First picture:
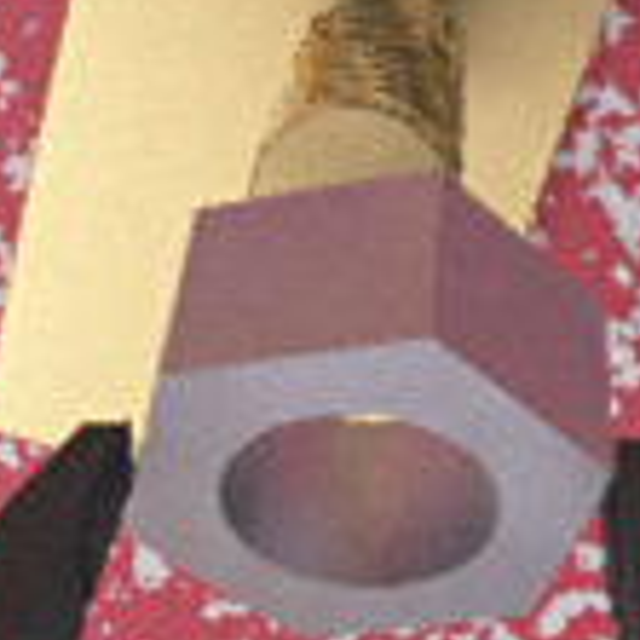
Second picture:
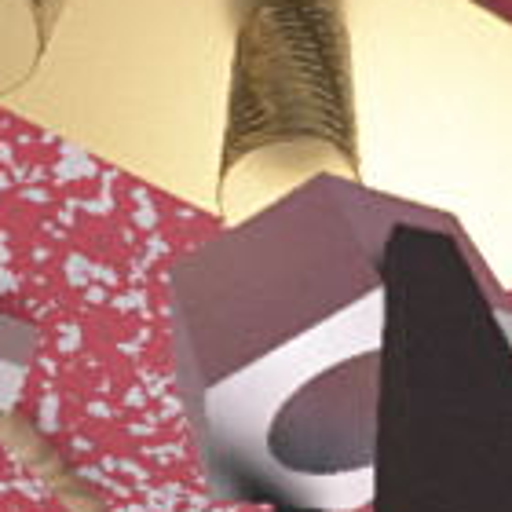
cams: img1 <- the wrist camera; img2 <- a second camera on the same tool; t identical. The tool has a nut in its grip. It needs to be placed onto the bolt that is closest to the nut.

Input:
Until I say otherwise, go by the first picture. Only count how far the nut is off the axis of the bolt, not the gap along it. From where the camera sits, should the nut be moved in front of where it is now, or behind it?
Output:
in front
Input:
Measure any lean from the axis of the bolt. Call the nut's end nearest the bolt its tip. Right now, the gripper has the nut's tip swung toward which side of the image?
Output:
Left
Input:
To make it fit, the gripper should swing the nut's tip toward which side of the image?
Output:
Right
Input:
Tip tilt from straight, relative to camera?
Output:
18° toward the camera.
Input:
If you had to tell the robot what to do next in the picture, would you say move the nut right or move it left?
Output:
I'd say move it left.
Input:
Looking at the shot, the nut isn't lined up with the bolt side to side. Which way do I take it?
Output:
Left
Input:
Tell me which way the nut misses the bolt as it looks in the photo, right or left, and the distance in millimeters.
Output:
Right, 4 millimeters
